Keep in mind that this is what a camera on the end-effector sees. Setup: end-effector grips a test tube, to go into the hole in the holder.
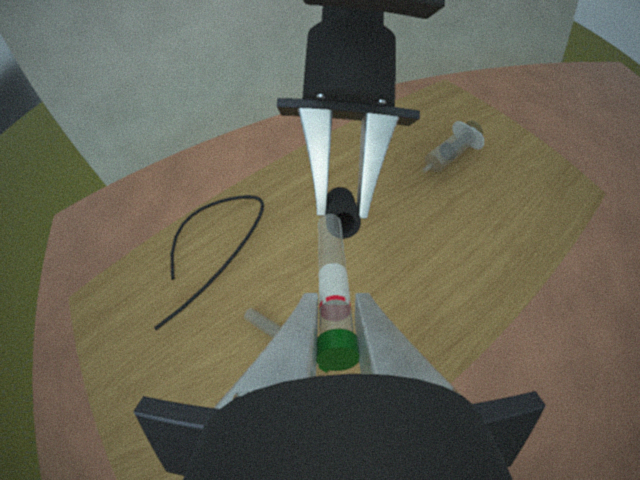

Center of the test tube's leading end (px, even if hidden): [329, 222]
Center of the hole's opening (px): [343, 222]
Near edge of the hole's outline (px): [342, 212]
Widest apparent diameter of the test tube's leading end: 20 px
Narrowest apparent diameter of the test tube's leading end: 17 px
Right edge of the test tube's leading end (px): [339, 221]
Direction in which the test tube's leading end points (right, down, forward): [-0.01, -0.56, 0.83]
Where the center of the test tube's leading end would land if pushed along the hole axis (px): [329, 218]

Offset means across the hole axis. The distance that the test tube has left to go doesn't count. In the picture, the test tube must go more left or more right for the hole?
More right

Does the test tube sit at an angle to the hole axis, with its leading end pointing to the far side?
No

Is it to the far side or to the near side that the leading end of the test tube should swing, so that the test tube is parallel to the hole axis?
Far side

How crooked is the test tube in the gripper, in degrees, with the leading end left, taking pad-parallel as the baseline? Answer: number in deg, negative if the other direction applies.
2

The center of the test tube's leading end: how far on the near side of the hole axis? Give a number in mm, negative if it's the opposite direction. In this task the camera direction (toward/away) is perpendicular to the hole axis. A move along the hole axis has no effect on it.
3.4
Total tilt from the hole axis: 10°
